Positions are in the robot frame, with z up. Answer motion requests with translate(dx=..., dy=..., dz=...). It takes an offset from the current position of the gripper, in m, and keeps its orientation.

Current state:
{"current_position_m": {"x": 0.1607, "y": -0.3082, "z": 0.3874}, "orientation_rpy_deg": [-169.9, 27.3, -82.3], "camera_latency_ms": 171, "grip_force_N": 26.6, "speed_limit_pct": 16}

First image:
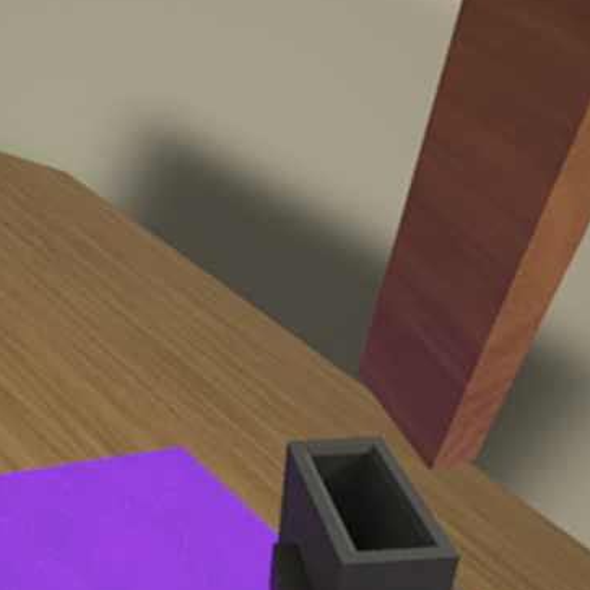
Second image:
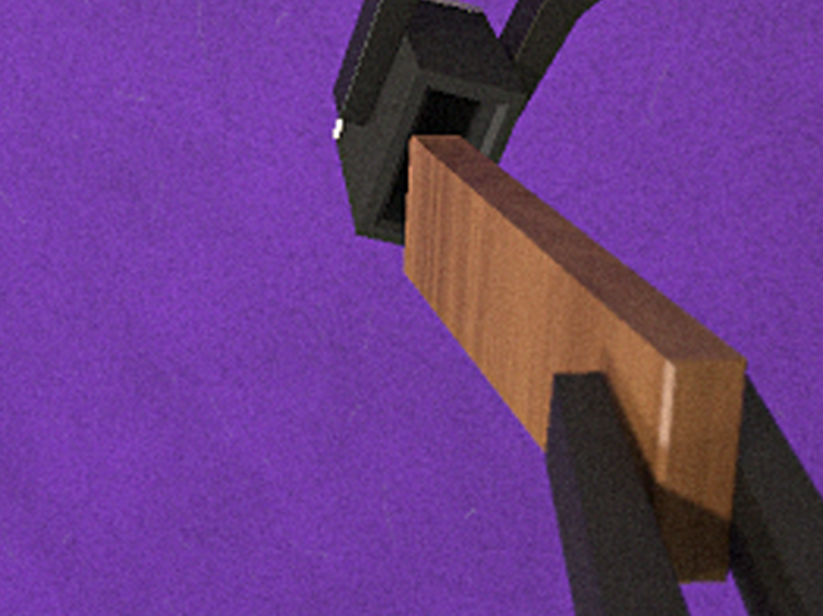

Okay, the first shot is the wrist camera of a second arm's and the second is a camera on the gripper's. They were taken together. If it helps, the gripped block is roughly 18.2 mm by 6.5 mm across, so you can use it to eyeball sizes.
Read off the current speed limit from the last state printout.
16%
